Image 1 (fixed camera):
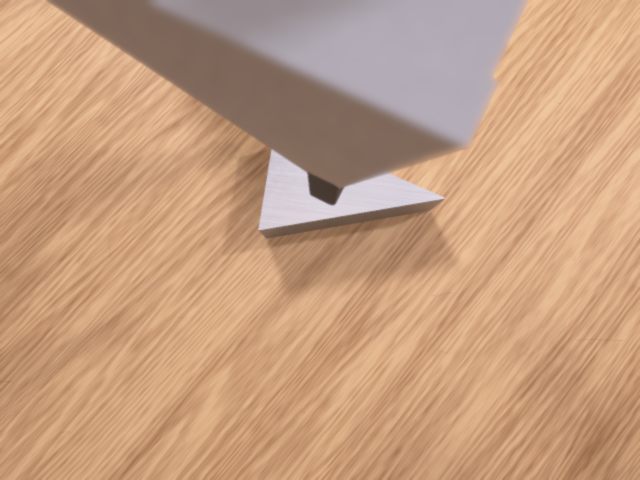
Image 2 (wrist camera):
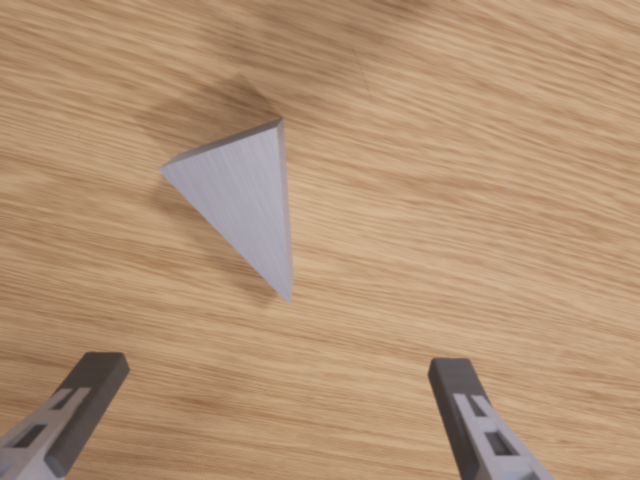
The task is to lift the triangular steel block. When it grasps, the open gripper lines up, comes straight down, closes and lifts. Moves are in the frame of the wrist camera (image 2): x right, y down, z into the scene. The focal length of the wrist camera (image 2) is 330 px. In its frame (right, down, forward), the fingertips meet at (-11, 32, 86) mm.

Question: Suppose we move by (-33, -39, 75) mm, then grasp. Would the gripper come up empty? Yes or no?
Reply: No

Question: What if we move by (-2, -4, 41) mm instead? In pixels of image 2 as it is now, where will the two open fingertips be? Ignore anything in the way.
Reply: (184, 310) and (387, 314)

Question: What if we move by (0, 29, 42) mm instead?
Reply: (191, 397) and (393, 401)

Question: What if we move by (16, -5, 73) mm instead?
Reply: (250, 294) and (411, 297)

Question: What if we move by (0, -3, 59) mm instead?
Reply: (206, 304) and (384, 307)
